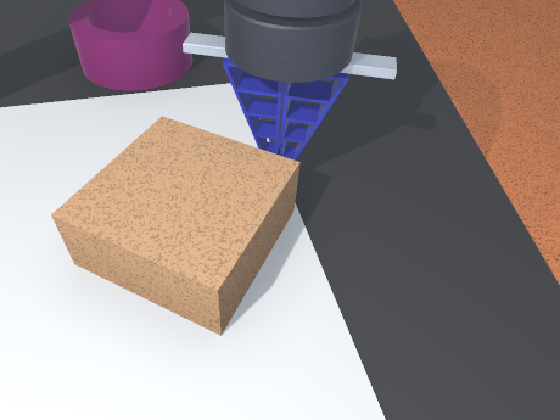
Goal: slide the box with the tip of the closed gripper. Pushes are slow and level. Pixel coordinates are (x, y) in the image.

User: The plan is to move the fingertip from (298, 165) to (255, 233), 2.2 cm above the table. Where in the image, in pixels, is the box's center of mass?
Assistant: (188, 212)

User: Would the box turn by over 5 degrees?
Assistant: Yes
